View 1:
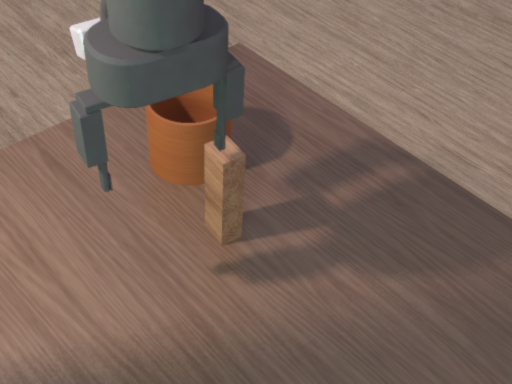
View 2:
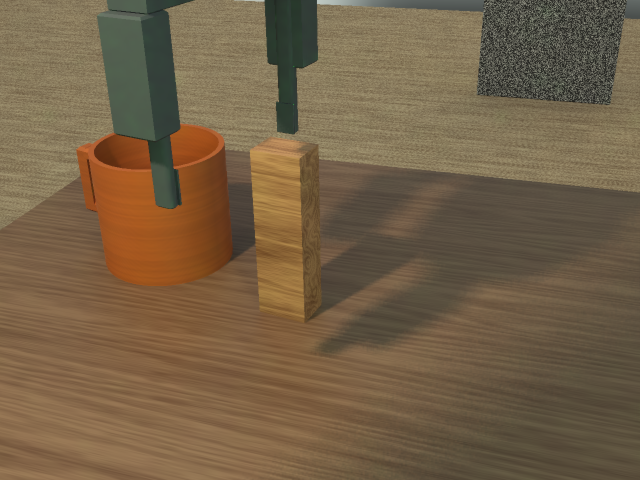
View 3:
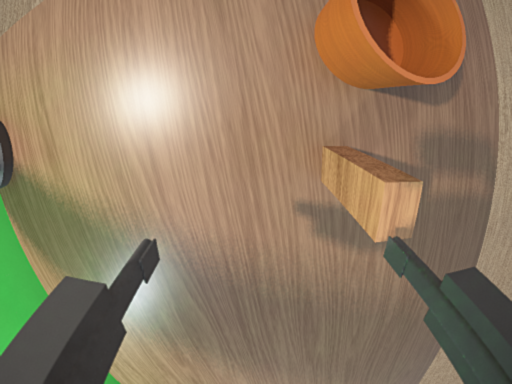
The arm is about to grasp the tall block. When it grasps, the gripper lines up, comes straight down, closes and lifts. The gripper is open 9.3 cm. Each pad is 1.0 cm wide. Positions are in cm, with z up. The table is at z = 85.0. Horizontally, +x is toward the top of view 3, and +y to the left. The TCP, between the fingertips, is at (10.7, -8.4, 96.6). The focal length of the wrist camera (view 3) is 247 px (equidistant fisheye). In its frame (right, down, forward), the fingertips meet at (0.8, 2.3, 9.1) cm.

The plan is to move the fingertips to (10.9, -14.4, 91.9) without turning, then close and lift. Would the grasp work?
Yes.

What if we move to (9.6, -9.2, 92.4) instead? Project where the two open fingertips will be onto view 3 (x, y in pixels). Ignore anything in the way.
(198, 227) and (358, 225)

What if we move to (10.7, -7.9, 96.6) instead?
(145, 248) and (373, 247)
